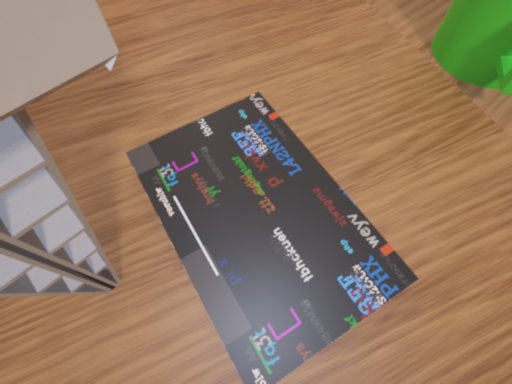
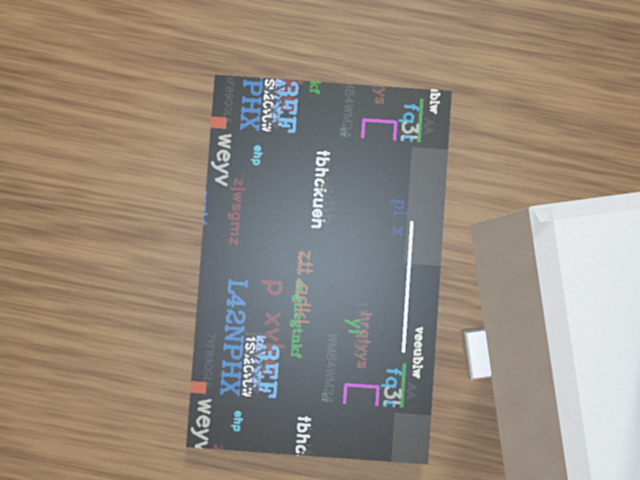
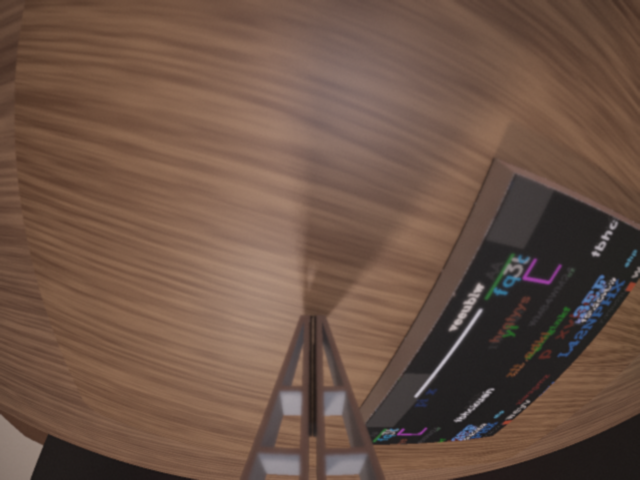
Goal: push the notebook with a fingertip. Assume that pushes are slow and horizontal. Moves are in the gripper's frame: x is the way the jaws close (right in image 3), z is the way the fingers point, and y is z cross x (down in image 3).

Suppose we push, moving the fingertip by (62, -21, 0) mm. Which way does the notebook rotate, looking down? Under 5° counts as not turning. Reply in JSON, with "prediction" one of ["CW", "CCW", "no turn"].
{"prediction": "CW"}
